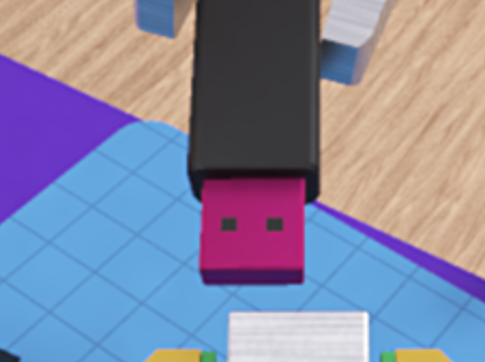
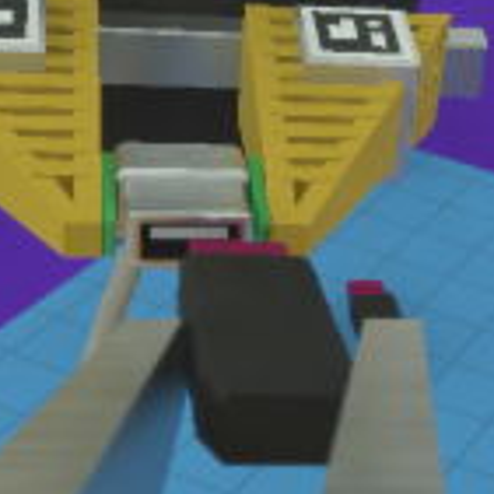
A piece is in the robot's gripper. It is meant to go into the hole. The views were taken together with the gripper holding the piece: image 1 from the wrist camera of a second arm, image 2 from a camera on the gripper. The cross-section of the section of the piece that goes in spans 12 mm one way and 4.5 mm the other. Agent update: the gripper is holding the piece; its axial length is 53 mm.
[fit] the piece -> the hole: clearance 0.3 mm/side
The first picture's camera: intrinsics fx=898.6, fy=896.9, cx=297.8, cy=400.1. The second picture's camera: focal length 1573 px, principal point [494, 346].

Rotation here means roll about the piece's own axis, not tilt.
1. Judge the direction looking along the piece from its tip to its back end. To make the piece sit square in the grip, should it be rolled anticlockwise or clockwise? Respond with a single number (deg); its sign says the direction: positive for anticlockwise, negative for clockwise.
-7
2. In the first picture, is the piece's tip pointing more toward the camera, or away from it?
Toward
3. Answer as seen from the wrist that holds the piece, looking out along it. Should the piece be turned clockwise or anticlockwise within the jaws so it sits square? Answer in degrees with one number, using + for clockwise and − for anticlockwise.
-7
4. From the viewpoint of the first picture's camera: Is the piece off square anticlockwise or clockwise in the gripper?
Anticlockwise
